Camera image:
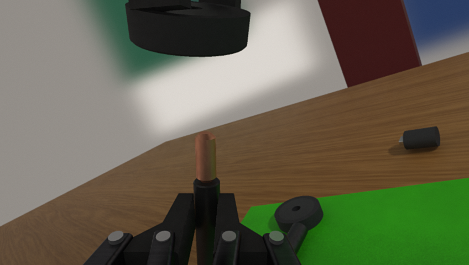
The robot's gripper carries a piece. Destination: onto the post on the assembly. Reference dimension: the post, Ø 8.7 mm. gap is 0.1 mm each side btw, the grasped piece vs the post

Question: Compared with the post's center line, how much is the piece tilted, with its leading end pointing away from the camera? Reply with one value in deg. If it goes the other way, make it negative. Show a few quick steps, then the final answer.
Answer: If it were straight, the piece would be seen about 94° from end-on
It's seen about 77° from end-on
Its rear end leans 94 - 77 = 17° towards the camera, so its leading end points away from the camera
Answer: 17
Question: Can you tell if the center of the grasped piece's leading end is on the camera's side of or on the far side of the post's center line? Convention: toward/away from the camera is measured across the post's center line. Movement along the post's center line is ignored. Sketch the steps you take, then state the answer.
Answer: Leading end at (190, 40), post at (205, 132)
Gap along the axis ≈ 36.3 mm
Pushed straight on, it lands at (194, 128)
Its miss has a component of 4.3 px away from the camera
Scale that way ≈ 0.6 px/mm
Offset = 4.3 / 0.6 = 7.2 mm
Answer: Far side
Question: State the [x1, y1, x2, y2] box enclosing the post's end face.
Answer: [199, 131, 210, 134]
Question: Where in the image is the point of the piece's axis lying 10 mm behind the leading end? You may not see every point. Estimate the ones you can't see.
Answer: (190, 13)
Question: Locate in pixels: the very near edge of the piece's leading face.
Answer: (189, 57)
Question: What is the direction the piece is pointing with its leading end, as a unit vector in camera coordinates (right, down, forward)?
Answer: [-0.08, 0.84, 0.54]
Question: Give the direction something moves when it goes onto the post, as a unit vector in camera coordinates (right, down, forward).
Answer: [0.00, 0.96, 0.28]
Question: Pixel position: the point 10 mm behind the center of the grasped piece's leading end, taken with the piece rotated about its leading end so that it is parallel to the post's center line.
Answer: (189, 13)
